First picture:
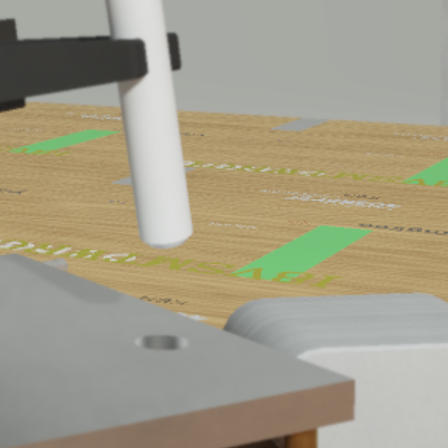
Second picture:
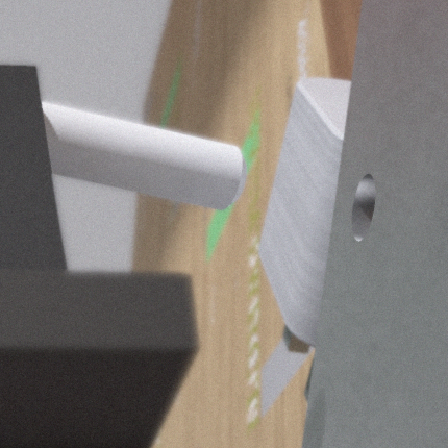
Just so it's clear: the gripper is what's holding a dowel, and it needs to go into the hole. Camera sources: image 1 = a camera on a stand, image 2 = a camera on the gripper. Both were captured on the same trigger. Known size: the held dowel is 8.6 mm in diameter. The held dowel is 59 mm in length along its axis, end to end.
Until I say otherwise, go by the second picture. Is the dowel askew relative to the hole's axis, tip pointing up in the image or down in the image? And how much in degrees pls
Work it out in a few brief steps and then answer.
Tip at (236, 180)
20 mm back along its center line: (91, 148)
If it were straight, that would be at (84, 159)
The difference has a component of 12.4 px up in the image
At about 7.86 px/mm, that's 12.4 / 7.86 = 1.6 mm
Its rear end leans asin(1.6 / 20) = 5° that way, so its tip points down in the image
Final answer: Down, 5°
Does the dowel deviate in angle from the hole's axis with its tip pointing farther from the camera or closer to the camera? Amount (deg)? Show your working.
If it were straight, the dowel would be seen about 79° from end-on
It's seen about 68° from end-on
Its rear end leans 79 - 68 = 11° closer to the camera, so its tip points farther from the camera
Final answer: Farther, 11°
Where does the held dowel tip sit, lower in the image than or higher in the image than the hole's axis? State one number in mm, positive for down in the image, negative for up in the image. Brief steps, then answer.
Tip at (236, 180), hole at (363, 207)
Gap along the axis ≈ 16.8 mm
Pushed straight in, it lands at (364, 197)
Its miss has a component of 9.7 px up in the image
Scale that way ≈ 7.7 px/mm
Offset = 9.7 / 7.7 = 1.3 mm
Final answer: -1.3
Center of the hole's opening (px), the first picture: (162, 342)
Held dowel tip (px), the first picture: (167, 241)
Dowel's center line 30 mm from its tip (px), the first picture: (141, 62)
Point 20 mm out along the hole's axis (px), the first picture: (162, 220)
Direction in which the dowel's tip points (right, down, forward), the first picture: [0.16, 0.96, 0.24]
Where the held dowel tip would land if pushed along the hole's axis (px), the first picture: (166, 344)
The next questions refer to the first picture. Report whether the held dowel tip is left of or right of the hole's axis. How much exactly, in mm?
Right, 0.7 mm
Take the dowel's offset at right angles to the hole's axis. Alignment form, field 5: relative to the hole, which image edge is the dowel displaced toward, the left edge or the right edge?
Right edge
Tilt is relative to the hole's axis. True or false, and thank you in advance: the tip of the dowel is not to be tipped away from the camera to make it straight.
True
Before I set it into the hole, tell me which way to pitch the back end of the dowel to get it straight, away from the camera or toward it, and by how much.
Away from the camera by 10°
